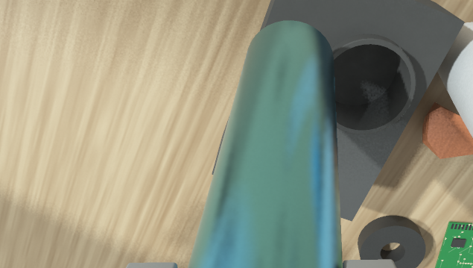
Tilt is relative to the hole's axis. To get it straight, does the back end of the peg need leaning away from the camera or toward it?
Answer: Toward the camera

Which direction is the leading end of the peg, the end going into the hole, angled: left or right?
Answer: right

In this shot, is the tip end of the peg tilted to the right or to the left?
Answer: It's tilted to the right.

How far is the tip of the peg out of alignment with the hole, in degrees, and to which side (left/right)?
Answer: 6 degrees, right

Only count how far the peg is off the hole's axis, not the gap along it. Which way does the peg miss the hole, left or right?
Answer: left

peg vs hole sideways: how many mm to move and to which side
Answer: 23 mm, right

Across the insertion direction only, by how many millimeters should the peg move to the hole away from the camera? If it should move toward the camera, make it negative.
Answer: +23 mm
